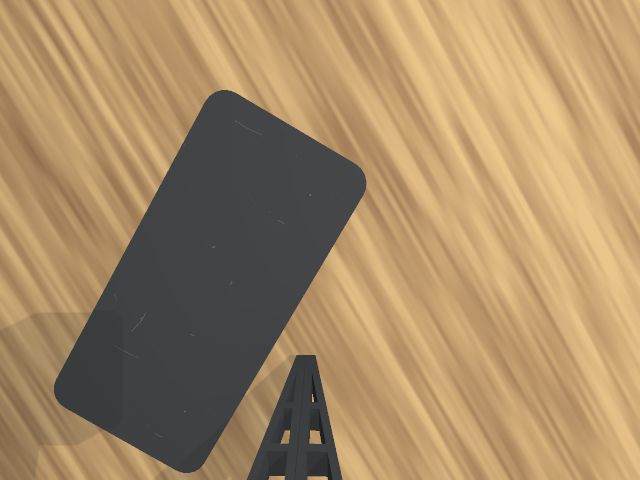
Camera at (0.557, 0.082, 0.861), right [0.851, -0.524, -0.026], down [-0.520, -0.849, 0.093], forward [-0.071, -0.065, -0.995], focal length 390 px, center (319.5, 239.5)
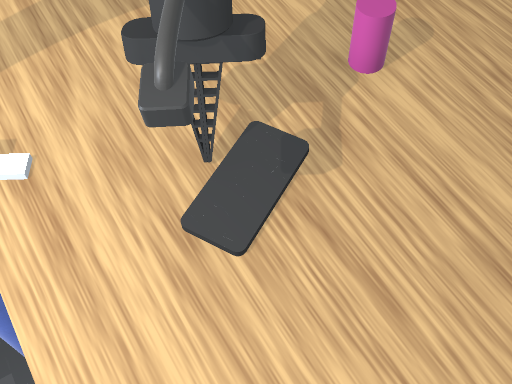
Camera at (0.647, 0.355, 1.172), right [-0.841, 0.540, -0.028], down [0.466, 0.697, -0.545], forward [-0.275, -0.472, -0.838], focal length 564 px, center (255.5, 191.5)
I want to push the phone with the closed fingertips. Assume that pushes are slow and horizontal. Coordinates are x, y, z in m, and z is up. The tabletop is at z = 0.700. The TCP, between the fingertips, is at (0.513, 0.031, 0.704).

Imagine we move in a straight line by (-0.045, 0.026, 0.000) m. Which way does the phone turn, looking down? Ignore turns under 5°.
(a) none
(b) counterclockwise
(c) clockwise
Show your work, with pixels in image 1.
The push goes from (306, 364) to (183, 366).
In image 1, it goes mostly left.
The center of mass is at (207, 288).
The push's line passes below the center of mass.
Pushing left, below the center of mass, turns it clockwise.
Answer: c
